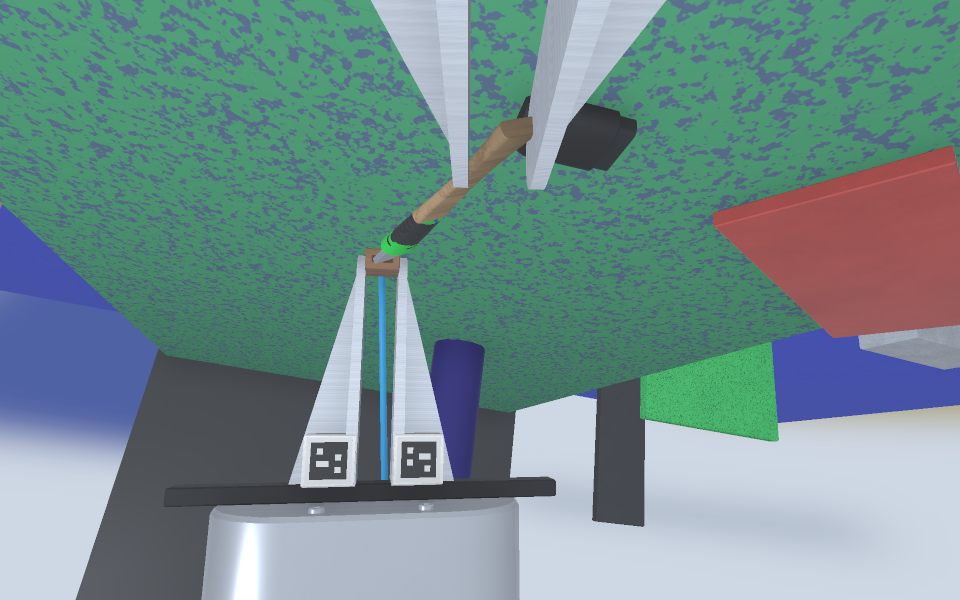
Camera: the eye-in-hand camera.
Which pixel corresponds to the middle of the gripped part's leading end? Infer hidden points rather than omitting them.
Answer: [382, 258]
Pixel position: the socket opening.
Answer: [382, 258]
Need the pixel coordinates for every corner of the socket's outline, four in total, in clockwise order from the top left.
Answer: [372, 254], [393, 255], [393, 262], [372, 261]
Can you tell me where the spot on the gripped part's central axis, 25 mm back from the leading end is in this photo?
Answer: [411, 231]
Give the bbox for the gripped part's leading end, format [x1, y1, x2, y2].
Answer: [372, 253, 392, 264]
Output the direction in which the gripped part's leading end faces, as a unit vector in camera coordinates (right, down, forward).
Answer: [-0.49, 0.25, 0.84]
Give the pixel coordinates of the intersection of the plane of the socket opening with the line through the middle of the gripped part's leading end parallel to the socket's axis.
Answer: [382, 262]
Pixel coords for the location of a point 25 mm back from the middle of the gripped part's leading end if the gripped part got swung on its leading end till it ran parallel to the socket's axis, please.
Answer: [383, 245]
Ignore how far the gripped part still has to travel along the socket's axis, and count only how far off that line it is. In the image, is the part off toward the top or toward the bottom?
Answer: Bottom
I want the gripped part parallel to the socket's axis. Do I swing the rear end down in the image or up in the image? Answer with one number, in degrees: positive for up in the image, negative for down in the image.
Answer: -11
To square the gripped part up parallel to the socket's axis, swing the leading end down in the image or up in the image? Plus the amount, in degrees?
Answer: 11° up
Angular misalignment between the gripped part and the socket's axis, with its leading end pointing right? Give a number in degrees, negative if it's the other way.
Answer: -19
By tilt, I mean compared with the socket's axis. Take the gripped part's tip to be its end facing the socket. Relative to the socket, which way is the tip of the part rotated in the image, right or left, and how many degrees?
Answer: Left, 19 degrees
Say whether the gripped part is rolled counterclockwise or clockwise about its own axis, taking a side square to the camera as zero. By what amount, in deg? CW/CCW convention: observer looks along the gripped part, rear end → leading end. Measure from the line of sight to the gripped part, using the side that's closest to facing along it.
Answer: 24° clockwise
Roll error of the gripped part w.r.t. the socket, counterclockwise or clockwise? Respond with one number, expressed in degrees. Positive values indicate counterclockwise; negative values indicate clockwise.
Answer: 24
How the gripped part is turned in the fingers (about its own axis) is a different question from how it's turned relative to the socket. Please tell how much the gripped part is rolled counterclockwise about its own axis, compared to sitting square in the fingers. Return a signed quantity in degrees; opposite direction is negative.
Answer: 28
